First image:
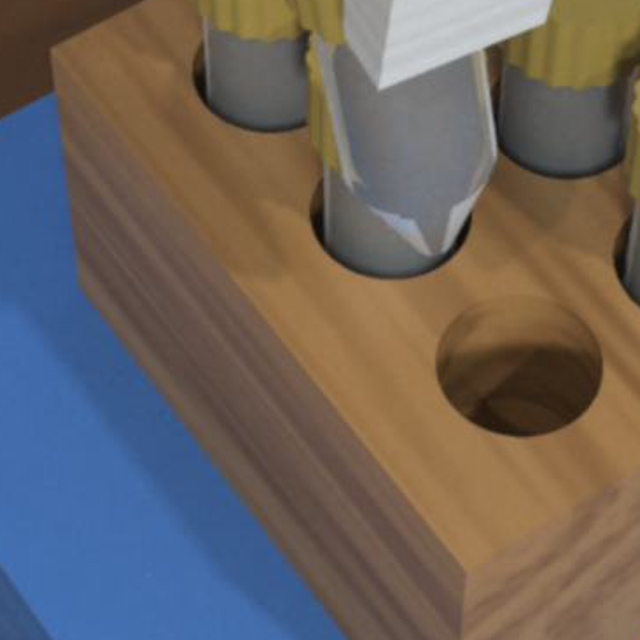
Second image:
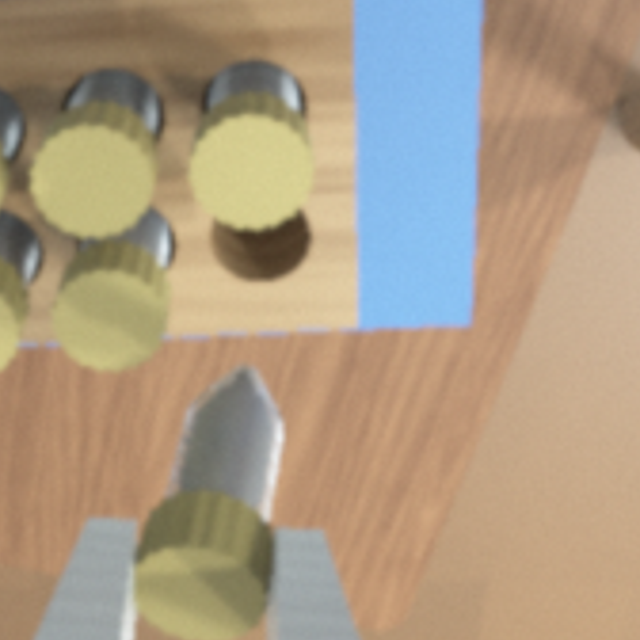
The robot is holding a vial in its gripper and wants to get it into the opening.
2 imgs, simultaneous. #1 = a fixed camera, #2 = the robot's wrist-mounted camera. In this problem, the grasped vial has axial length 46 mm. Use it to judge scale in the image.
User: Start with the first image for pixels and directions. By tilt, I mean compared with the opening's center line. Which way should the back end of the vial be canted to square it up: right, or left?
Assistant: It should be canted right.
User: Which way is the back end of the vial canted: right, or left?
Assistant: It's canted left.
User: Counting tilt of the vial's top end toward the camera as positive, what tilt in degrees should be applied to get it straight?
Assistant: 2.7°
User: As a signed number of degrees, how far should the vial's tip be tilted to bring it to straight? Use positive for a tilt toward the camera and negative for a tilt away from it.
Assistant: -2.7°
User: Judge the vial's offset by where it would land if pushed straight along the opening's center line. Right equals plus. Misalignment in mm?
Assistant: -9.1 mm
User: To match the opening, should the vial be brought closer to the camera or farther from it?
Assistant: Farther
